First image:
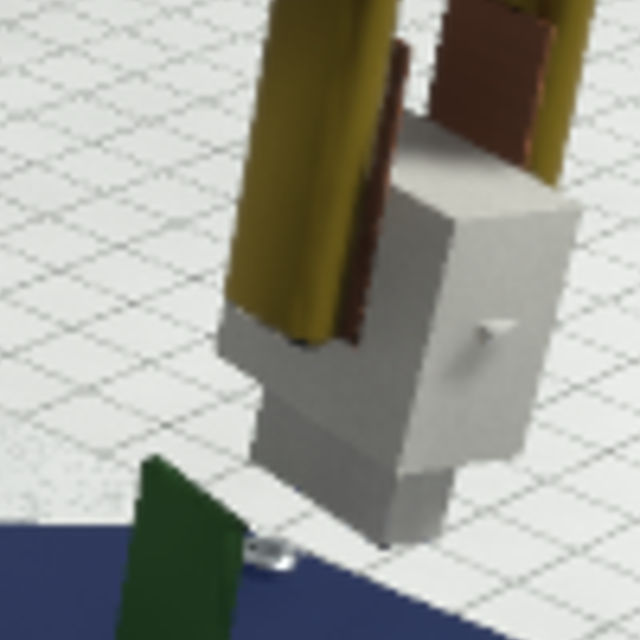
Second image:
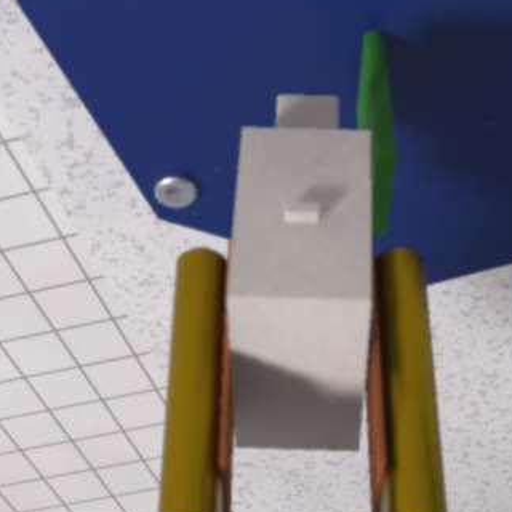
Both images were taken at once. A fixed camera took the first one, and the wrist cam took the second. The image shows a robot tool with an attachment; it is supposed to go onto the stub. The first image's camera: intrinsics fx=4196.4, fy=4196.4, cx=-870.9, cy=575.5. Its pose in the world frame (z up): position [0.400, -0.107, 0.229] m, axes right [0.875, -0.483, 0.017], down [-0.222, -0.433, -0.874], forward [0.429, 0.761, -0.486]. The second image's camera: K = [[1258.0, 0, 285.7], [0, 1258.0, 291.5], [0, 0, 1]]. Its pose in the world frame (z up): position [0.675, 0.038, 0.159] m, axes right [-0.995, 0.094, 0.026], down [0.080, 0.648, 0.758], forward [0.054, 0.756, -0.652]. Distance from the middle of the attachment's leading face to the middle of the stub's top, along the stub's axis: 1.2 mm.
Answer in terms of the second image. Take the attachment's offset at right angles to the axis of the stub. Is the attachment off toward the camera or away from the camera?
toward the camera
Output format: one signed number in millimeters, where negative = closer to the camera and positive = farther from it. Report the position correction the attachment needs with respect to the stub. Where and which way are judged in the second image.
10.1
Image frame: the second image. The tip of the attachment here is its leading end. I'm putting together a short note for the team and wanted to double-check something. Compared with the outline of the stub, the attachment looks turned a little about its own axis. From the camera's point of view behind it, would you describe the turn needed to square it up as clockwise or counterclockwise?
Clockwise
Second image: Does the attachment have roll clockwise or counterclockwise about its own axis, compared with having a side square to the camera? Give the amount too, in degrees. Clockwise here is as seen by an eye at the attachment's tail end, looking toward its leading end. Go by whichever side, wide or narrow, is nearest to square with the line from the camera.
1.0 deg counterclockwise
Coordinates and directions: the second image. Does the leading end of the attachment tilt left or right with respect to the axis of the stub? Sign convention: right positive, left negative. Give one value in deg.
3.7
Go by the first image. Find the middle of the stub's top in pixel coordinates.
(195, 487)
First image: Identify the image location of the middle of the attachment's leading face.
(342, 499)
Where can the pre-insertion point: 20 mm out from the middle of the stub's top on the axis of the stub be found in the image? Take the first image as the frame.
(224, 303)
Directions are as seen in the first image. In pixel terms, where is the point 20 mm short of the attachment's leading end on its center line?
(385, 311)
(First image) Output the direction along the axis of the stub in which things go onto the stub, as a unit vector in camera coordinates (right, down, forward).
[-0.02, 0.87, 0.49]
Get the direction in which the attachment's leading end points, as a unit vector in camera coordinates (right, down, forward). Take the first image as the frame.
[-0.07, 0.89, 0.46]
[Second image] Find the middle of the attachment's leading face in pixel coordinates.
(307, 156)
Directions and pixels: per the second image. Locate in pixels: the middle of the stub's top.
(382, 198)
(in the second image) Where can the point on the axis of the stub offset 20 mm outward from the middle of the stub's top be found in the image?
(394, 312)
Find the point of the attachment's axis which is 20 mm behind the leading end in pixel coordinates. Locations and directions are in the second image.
(302, 273)
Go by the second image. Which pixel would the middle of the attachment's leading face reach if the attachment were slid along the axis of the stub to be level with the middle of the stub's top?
(306, 150)
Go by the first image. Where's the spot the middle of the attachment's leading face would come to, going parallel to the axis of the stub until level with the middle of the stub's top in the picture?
(340, 510)
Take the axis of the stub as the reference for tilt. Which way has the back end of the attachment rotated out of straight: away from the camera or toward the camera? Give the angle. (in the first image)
Away from the camera, 2.8°
